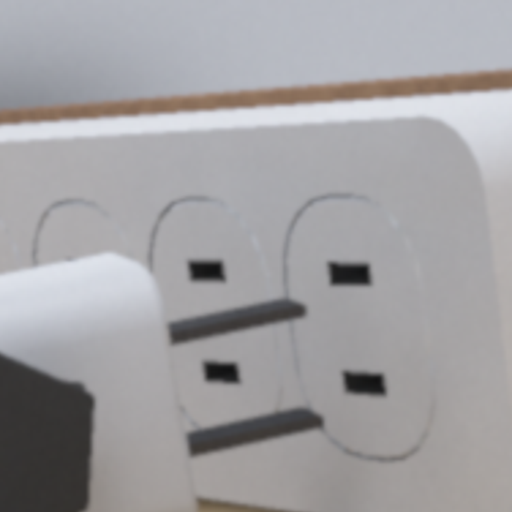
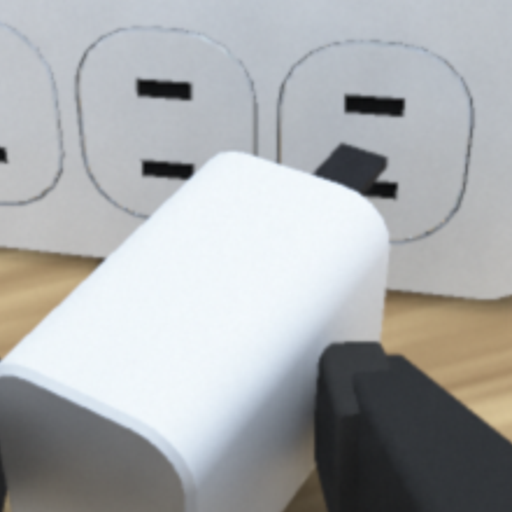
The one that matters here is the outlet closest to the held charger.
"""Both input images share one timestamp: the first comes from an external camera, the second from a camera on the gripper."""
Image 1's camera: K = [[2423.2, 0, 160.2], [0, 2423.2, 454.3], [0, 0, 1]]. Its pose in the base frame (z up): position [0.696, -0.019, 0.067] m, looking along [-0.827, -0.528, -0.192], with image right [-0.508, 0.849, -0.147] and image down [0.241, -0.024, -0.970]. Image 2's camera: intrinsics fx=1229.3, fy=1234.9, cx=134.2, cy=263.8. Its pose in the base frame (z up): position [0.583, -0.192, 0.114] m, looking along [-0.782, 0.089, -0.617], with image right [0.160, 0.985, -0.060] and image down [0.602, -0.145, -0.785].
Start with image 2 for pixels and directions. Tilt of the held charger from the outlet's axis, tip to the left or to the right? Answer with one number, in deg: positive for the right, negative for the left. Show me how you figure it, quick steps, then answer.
Tip at (362, 194)
50 mm back along its center line: (141, 452)
If it were straight, that would be at (306, 492)
The difference has a component of 172.9 px to the left
At about 10.16 px/mm, that's 172.9 / 10.16 = 17.0 mm
Its back end leans asin(17.0 / 50) = 20° that way, so its tip points to the right
Final answer: +20
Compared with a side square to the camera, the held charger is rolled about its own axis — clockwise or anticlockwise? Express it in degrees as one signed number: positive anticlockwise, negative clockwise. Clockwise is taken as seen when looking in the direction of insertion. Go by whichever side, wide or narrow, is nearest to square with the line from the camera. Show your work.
Across its tip, its midline runs from (339, 187) to (385, 202)
Square to the camera, that would run from (342, 178) to (381, 210)
So it's rolled about 28° anticlockwise
Final answer: +28
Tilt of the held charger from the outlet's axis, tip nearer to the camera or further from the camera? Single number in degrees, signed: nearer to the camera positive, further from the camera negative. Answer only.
+3
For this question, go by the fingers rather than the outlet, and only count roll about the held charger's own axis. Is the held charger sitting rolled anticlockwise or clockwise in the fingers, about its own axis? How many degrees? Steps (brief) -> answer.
Across its tip, its midline runs from (339, 187) to (385, 202)
Square in the fingers, that would run from (339, 186) to (385, 202)
So it's rolled about 1° anticlockwise
Final answer: 1° anticlockwise
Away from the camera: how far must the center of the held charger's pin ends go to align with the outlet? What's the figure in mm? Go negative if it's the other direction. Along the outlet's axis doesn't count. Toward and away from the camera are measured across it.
-2.2
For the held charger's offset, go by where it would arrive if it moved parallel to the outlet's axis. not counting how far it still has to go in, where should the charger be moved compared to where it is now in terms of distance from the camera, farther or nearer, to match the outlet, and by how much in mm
nearer, 2.2 mm
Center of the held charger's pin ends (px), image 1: (307, 361)
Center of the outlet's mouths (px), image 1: (357, 329)
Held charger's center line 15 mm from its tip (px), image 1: (180, 389)
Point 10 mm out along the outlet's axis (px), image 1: (288, 347)
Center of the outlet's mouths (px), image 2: (371, 148)
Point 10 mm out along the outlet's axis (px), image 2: (363, 191)
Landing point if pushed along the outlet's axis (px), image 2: (368, 162)
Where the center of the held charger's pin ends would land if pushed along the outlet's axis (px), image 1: (357, 347)
